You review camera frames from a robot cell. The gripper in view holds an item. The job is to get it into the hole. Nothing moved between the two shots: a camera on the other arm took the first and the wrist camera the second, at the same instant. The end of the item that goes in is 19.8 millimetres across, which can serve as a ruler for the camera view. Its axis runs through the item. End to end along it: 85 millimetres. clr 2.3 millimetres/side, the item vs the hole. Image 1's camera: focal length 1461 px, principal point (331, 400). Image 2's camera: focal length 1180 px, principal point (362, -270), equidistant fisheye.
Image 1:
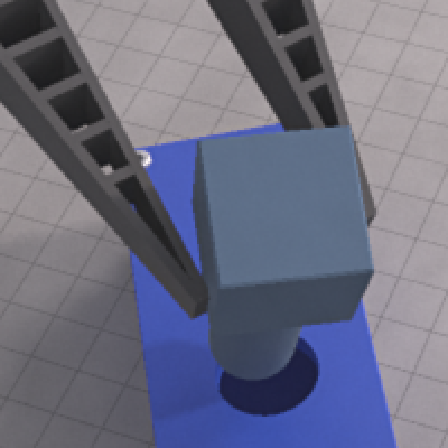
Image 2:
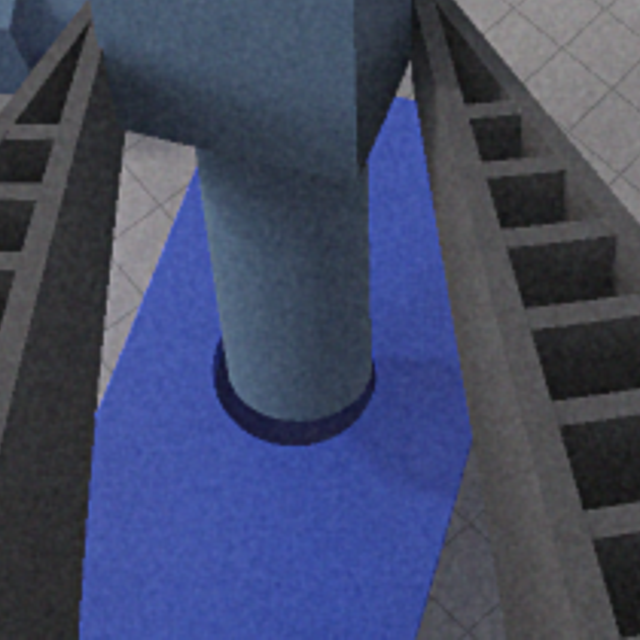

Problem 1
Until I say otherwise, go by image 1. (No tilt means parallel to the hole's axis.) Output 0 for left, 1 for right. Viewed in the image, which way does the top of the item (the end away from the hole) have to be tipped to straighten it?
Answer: 0
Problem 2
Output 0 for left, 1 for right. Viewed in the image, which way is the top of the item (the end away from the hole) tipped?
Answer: 1
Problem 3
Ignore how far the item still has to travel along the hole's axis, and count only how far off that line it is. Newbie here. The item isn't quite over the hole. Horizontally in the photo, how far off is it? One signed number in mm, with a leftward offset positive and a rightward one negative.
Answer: +2.2 mm
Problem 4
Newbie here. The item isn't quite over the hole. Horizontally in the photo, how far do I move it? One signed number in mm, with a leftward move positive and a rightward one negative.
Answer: -2.2 mm
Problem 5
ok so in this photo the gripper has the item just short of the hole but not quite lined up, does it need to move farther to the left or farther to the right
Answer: farther to the right
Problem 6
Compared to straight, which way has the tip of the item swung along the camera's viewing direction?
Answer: Away from the camera
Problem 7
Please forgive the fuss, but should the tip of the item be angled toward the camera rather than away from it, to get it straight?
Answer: Yes
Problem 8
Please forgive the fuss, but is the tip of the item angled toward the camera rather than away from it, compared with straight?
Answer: No
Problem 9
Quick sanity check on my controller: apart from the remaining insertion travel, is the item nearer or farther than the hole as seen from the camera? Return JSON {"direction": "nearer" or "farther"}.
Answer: {"direction": "farther"}
